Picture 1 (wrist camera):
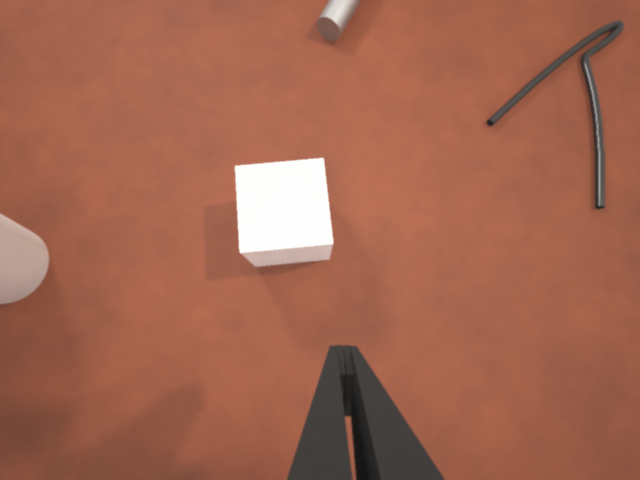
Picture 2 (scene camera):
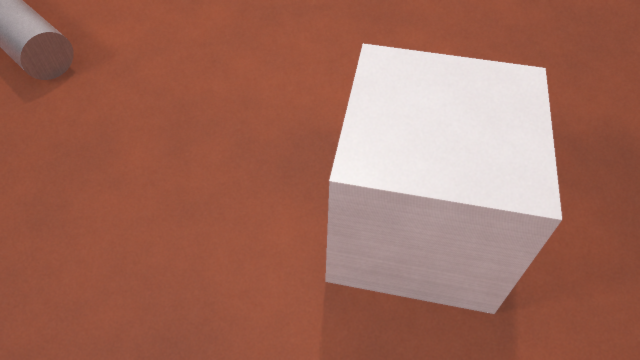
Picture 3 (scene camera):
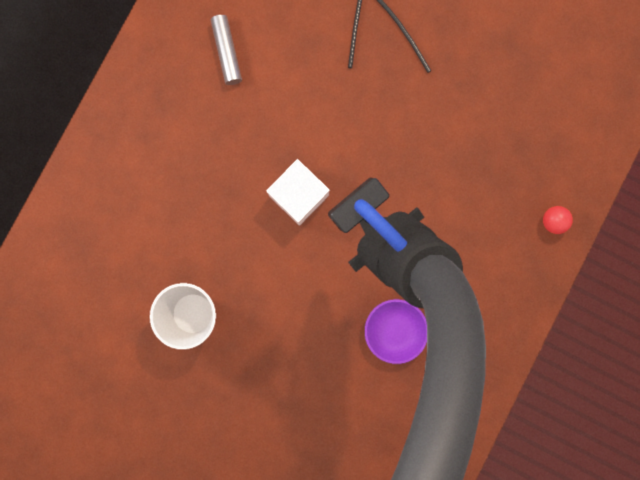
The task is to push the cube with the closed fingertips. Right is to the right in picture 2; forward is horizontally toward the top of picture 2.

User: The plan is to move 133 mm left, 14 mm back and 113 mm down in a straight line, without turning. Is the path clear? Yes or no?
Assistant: No
